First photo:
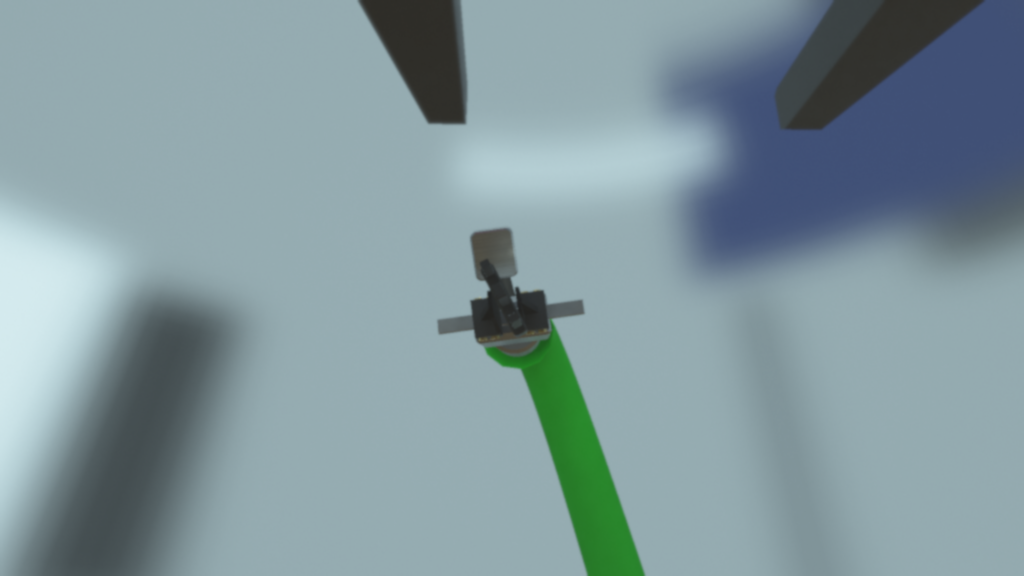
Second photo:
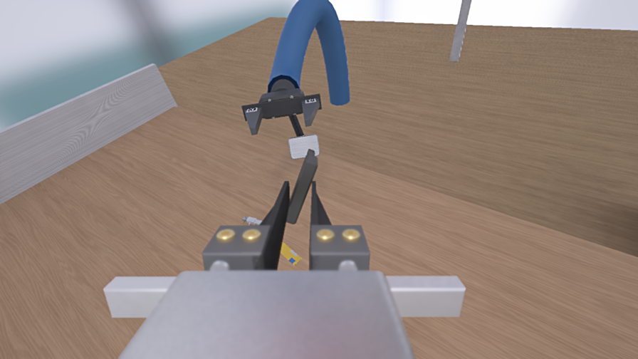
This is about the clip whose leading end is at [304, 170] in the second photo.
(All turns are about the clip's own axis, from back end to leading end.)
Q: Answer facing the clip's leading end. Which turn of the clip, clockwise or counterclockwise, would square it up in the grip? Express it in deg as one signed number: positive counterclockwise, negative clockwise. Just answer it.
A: -20
